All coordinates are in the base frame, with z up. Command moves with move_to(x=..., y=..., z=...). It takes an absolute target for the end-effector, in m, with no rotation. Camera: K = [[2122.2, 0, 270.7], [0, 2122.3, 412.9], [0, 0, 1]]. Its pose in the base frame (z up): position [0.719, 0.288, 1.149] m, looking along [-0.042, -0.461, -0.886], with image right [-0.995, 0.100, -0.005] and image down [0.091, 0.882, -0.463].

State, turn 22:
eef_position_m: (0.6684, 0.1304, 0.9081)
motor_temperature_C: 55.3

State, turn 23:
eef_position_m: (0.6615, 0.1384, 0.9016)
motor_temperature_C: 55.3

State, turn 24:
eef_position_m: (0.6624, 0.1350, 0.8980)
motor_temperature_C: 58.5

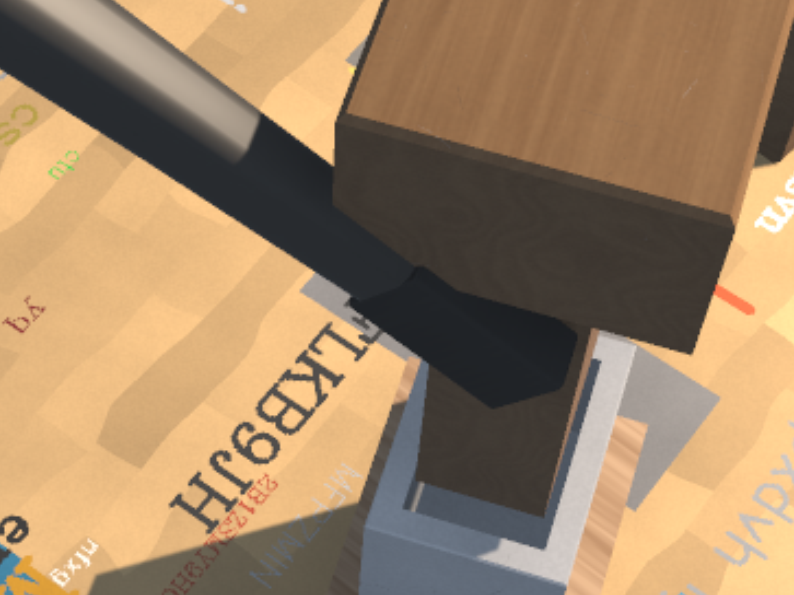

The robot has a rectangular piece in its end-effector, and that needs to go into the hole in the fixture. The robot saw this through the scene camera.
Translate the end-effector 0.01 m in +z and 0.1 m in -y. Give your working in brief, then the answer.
Now at (0.6624, 0.1350, 0.8980)
Move by (0.0000, -0.1000, 0.0100)
x: 0.6624 + 0.0000 = 0.6624
y: 0.1350 - 0.1000 = 0.0350
z: 0.8980 + 0.0100 = 0.9080
Answer: move_to(x=0.6624, y=0.0350, z=0.9080)
